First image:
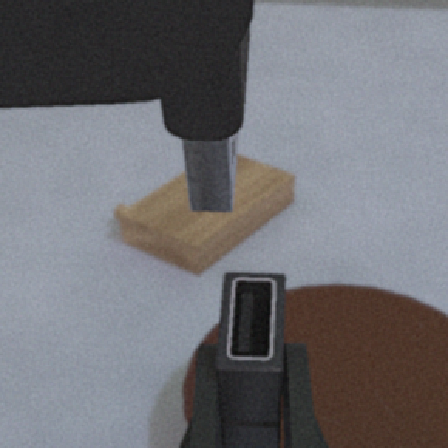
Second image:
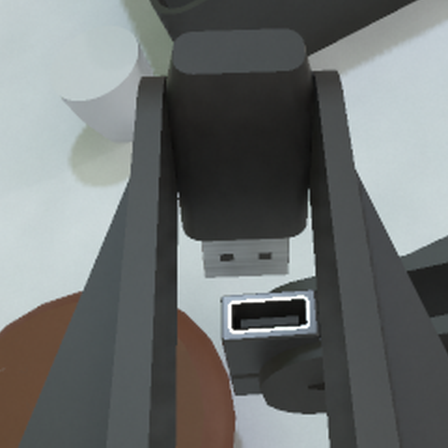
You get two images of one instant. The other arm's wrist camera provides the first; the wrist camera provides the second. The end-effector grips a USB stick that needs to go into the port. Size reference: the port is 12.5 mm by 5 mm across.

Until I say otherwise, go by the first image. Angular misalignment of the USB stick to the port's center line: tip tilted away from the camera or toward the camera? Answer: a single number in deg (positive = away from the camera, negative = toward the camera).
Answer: 3.8
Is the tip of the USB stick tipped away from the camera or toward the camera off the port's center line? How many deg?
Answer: Away, 3.8 degrees
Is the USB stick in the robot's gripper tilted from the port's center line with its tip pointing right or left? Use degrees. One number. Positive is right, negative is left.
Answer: 0.3
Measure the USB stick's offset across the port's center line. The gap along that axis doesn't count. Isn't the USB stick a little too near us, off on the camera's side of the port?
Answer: No
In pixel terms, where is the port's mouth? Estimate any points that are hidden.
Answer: [252, 317]
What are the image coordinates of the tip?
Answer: [215, 170]
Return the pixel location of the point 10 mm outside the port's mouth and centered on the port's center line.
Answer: [250, 267]
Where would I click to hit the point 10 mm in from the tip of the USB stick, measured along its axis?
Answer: [209, 97]
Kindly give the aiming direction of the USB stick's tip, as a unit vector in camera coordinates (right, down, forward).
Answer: [0.00, 0.49, 0.87]
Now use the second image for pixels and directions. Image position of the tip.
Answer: [246, 263]
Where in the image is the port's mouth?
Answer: [269, 314]
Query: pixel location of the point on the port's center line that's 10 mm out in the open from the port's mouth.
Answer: [264, 285]
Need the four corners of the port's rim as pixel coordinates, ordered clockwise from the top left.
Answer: [231, 303], [305, 298], [307, 325], [231, 331]
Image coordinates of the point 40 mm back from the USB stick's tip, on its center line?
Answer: [239, 82]
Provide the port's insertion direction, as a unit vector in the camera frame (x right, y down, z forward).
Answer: [0.07, 0.63, 0.78]
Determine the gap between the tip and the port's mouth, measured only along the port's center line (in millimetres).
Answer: 23.5 mm
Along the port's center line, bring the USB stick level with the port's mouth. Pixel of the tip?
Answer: [258, 336]
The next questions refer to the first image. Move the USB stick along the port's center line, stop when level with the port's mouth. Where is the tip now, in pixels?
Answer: [224, 305]
